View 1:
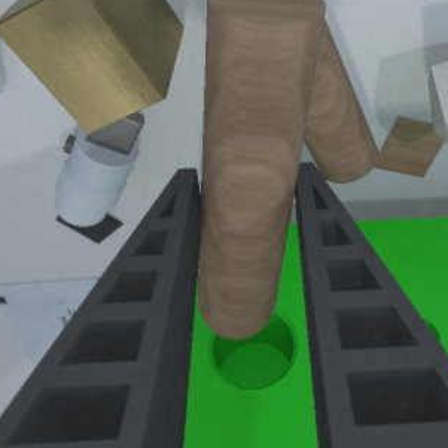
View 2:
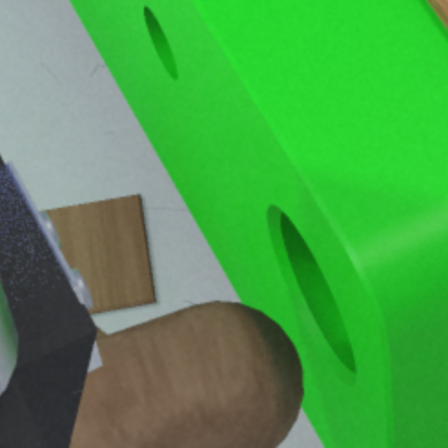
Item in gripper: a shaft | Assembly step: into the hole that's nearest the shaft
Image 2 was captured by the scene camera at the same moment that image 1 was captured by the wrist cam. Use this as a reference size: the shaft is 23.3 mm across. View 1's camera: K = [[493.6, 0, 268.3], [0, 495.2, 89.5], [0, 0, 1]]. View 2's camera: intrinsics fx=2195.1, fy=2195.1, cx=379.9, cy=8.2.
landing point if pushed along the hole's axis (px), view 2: (329, 342)
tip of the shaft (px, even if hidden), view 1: (235, 318)
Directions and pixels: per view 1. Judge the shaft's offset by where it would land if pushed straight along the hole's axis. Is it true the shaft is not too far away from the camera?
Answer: No
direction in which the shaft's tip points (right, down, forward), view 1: [-0.10, 0.84, 0.53]
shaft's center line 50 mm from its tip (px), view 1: (246, 200)
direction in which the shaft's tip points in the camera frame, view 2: [0.93, -0.30, 0.20]
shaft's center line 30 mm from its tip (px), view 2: (91, 431)
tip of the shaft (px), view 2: (297, 357)
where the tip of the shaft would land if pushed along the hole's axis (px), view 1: (235, 328)
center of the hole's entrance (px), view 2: (310, 295)
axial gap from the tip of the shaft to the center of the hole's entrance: 5.0 mm
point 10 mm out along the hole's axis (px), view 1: (251, 323)
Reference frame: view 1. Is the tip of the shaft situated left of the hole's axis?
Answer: yes
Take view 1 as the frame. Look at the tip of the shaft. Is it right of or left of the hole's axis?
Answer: left
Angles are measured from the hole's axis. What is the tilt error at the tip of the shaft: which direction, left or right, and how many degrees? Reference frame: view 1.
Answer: Left, 7°
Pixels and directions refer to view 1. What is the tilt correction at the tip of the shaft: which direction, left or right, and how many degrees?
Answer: Right, 7°
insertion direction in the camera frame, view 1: [0.02, 0.84, 0.54]
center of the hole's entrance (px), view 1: (253, 342)
